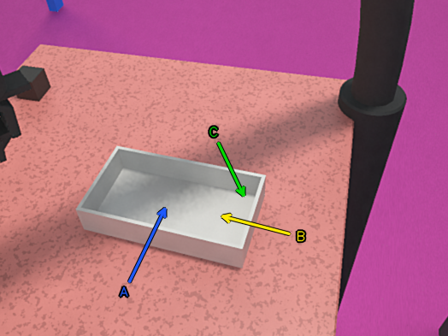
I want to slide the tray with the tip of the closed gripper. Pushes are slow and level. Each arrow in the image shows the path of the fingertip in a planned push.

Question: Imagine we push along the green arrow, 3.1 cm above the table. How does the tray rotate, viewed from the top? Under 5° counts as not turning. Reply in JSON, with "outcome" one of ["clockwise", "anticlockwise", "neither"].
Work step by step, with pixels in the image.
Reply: The push goes from (218, 143) to (243, 194).
In the image, it goes mostly down.
The center of mass is at (175, 205). Projected to the push's height, it's at (173, 195).
The push's line passes right of the center of mass.
Pushing down, right of the center of mass, turns it clockwise.
Answer: {"outcome": "clockwise"}
